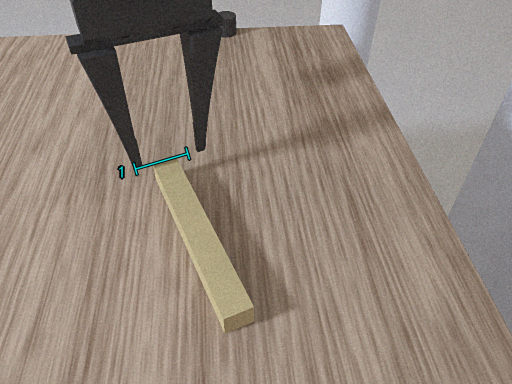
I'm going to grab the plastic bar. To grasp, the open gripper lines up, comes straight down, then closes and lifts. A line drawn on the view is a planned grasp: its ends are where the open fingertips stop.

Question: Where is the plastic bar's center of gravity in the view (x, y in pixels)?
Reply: [196, 232]
